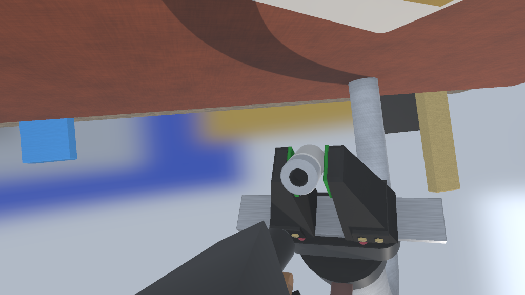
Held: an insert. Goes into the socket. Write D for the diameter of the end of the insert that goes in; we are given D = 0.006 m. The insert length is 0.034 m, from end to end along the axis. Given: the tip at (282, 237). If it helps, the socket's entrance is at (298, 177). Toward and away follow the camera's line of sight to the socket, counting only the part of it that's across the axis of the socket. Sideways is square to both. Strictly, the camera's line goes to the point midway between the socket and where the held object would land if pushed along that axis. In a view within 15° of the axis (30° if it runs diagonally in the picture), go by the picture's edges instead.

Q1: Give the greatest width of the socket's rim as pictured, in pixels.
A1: 18 px

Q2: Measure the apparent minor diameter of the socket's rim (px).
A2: 16 px

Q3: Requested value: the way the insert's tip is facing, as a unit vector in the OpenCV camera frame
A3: [0.33, -0.17, 0.93]

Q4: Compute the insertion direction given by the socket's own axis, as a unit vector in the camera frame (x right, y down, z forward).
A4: [0.32, -0.24, 0.92]

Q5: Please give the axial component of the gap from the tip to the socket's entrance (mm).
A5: 15.3 mm

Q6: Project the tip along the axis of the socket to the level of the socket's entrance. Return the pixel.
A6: (293, 217)

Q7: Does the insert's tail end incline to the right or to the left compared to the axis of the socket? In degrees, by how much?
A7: left, 2.6°

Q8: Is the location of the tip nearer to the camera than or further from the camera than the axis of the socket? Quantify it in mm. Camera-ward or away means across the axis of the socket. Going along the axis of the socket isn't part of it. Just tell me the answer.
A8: further, 14.5 mm

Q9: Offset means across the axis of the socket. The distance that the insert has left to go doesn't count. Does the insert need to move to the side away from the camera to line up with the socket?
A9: No
